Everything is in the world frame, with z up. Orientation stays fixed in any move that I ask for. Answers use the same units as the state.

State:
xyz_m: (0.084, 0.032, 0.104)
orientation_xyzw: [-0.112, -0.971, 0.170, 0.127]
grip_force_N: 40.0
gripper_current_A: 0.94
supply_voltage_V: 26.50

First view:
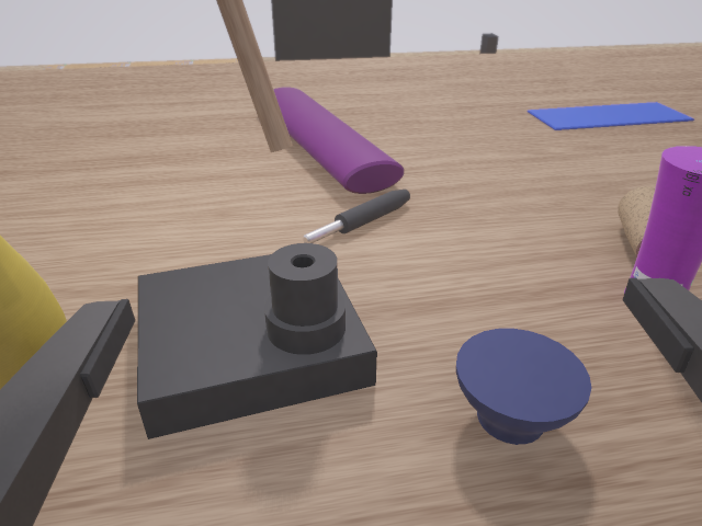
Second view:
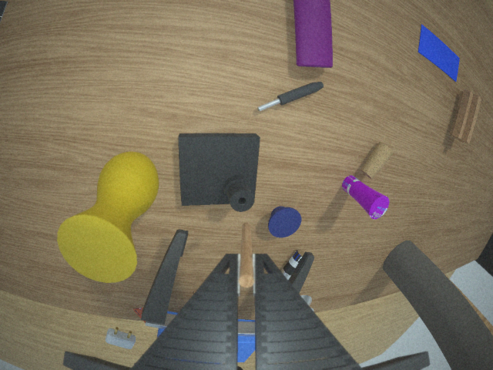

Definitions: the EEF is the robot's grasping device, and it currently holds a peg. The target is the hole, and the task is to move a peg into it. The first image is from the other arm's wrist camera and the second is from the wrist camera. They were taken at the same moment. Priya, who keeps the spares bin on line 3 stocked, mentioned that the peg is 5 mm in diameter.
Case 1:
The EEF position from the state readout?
(0.084, 0.032, 0.104)

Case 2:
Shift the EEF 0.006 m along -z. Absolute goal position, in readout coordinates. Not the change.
(0.084, 0.032, 0.098)
